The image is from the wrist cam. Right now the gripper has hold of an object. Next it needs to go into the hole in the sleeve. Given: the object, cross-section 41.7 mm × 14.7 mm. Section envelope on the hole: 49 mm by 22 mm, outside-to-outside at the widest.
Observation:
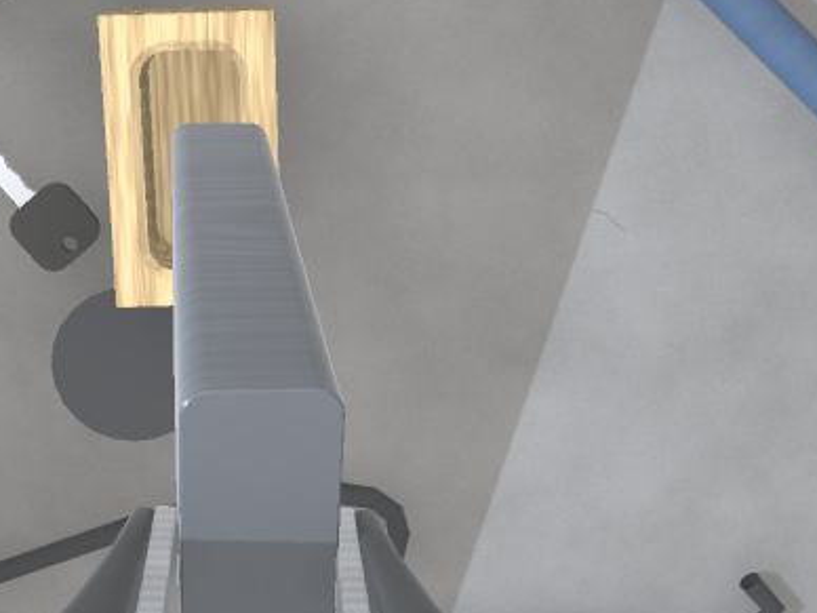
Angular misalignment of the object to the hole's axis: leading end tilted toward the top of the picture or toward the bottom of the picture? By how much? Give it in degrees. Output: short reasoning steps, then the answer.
Leading end at (219, 250)
50 mm back along its center line: (236, 397)
If it were straight, that would be at (205, 341)
The difference has a component of 58.5 px toward the bottom of the picture
At about 7.89 px/mm, that's 58.5 / 7.89 = 7.4 mm
Its back end leans asin(7.4 / 50) = 9° that way, so its leading end points toward the top of the picture
So: 9° up
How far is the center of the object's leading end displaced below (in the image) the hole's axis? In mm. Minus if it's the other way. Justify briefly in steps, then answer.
Leading end at (219, 250), hole at (192, 163)
Gap along the axis ≈ 79.9 mm
Pushed straight in, it lands at (231, 172)
Its miss has a component of 9.0 px toward the bottom of the picture
Scale that way ≈ 4.51 px/mm
Offset = 9.0 / 4.51 = 2.0 mm
So: 2.0
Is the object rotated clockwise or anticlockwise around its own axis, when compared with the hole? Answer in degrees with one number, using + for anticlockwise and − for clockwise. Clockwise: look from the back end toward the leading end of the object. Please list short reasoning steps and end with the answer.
Across its leading end, its midline runs from (172, 251) to (265, 250)
Matched to the hole, that would run from (172, 253) to (265, 248)
So it's rolled about 3° clockwise
So: -3
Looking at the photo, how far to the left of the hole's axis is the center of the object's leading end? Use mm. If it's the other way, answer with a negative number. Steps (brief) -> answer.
Leading end at (219, 250), hole at (192, 163)
Gap along the axis ≈ 79.9 mm
Pushed straight in, it lands at (231, 172)
Its miss has a component of 38.4 px to the right
Scale that way ≈ 4.54 px/mm
Offset = 38.4 / 4.54 = 8.5 mm
So: -8.5
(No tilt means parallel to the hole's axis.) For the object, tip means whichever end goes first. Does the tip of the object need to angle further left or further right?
Further right
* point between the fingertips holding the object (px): (254, 529)
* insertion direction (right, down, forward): [-0.01, -0.25, 0.97]
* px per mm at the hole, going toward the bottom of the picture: 4.5
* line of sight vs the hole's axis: 9°
